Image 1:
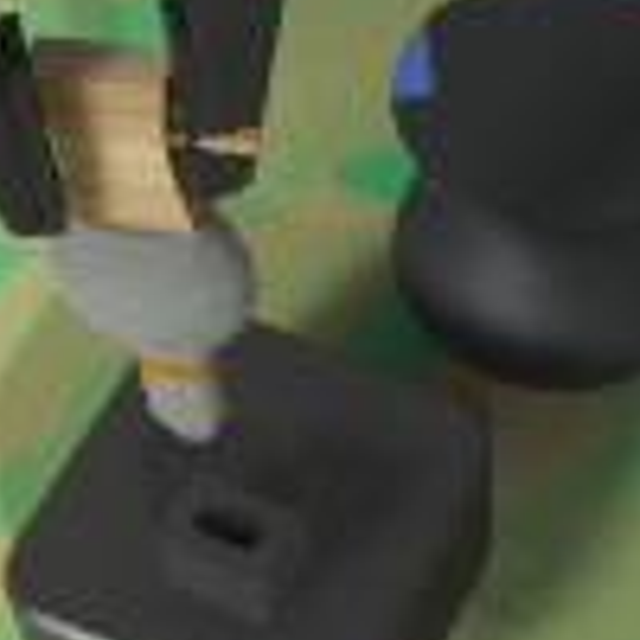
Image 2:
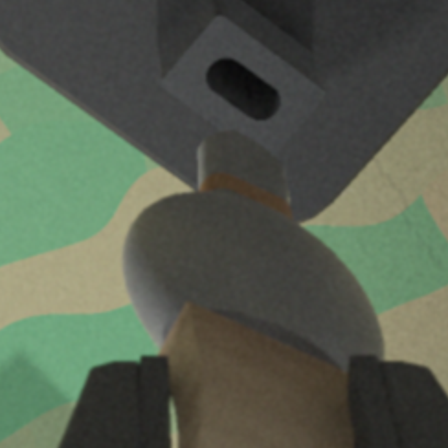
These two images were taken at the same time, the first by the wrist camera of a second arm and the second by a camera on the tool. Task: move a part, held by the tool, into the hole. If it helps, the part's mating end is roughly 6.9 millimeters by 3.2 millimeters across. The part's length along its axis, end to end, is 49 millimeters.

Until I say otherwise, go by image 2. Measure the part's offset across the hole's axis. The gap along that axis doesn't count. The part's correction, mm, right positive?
1.1 mm
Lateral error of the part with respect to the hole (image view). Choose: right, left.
Left
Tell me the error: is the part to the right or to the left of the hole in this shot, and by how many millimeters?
To the left, 1.1 millimeters
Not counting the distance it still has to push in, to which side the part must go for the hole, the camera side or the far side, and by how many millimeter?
To the far side, 1.9 mm.
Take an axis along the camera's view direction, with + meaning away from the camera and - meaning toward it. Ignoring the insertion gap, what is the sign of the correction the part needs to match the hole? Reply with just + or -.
+
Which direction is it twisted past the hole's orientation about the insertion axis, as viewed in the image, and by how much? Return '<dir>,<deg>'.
counterclockwise,13
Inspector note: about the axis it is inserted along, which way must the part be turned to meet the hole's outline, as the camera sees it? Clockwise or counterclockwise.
clockwise
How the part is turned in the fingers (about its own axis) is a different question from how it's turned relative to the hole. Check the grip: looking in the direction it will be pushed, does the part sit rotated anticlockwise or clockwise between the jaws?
It sits rotated clockwise between the jaws.
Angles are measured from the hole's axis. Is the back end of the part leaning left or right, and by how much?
Left, 2°
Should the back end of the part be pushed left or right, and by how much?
Right, 2°
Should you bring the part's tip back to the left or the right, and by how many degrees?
The left, 2°
